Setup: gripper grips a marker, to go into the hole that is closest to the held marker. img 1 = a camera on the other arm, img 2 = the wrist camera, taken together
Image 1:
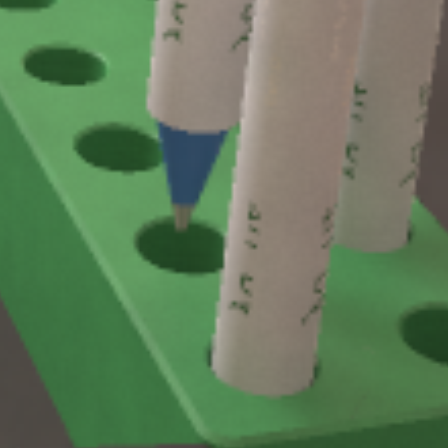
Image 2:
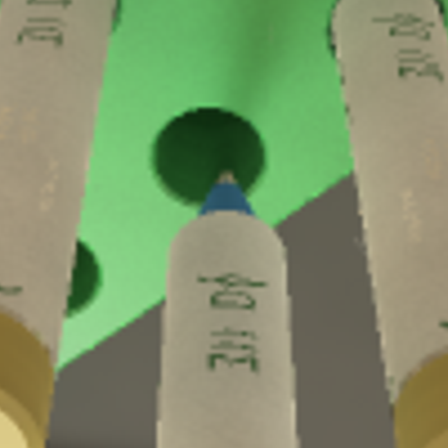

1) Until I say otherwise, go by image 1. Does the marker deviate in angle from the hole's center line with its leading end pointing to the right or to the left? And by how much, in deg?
0°

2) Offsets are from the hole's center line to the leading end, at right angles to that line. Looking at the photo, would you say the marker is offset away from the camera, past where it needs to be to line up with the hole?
No

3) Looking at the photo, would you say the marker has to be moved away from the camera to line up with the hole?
Yes

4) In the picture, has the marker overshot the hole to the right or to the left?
It has overshot to the left.

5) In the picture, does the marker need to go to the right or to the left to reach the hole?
It needs to go to the right.
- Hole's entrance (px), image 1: (186, 244)
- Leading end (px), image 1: (181, 228)
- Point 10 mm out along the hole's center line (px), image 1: (192, 188)
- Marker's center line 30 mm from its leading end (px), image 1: (200, 53)
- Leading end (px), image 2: (226, 176)
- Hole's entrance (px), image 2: (209, 158)
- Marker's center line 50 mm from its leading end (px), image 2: (226, 410)
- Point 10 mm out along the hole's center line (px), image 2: (208, 196)
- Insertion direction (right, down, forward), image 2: [0.00, -0.40, 0.92]
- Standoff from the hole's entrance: 4.1 mm
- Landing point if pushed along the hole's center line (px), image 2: (226, 161)
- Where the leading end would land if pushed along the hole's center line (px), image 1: (178, 251)
